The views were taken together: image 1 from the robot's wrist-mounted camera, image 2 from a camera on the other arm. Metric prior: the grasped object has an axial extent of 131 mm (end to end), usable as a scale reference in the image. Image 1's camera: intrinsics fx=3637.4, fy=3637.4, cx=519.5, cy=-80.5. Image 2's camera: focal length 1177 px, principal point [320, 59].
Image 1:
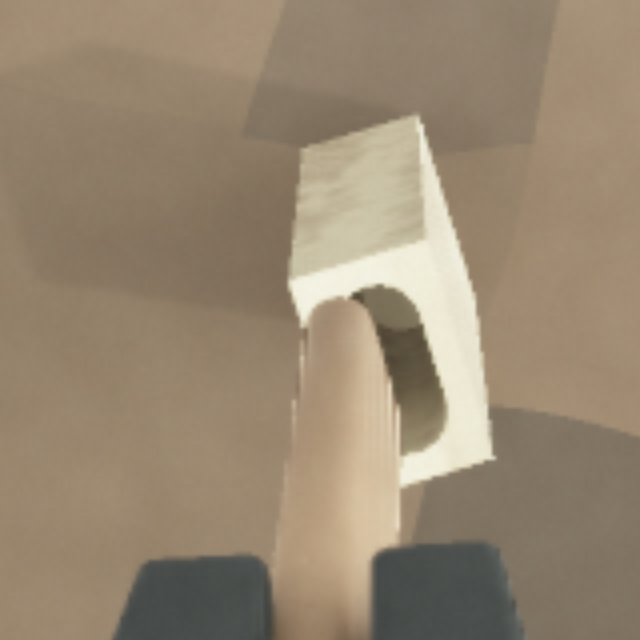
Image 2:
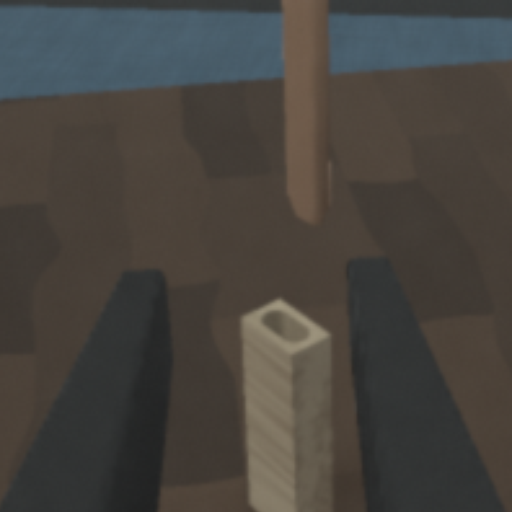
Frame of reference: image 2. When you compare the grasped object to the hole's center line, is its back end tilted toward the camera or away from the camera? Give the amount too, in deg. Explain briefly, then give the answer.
If it were straight, the grasped object would be seen about 60° from end-on
It's seen about 62° from end-on
Its back end leans 62 - 60 = 2° away from the camera, so its leading end points toward the camera
Final answer: away, 2 degrees

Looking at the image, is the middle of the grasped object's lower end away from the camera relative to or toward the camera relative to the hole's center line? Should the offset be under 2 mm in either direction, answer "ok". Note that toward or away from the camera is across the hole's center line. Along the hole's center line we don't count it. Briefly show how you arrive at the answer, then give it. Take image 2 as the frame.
Image 2: leading end at [309, 218], hole at [285, 326]
Image 1: leading end at [355, 359], hole at [391, 370]
Let g be the gap along the axis, d the offset away from image 2's camera, and s the offset to the right in image 2
s ≈ 4.8 mm
In image 2 it looks 18.5 mm out along the axis: 0.82 g + 0.58 d - 0.01 s = 18.5
In image 1 it looks -0.7 mm out along the axis: 0.25 g + 0.9 d - 0.36 s = -0.7
Solving: g = 27.1 mm, d = -6.4 mm
Final answer: toward

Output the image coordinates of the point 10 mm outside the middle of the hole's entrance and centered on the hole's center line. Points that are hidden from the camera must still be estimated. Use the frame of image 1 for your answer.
[392, 409]

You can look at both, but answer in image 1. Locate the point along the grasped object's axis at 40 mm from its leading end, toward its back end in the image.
[336, 596]

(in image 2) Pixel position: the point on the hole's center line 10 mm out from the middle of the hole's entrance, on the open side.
[284, 281]

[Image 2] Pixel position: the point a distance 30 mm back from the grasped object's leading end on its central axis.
[306, 59]

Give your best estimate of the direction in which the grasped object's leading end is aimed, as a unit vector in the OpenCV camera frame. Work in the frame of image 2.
[0.01, 0.94, 0.35]

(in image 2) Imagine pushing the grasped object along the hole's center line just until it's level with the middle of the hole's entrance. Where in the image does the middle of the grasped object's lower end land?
[311, 345]

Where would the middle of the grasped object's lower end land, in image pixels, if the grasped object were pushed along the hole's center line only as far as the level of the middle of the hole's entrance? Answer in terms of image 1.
[357, 257]
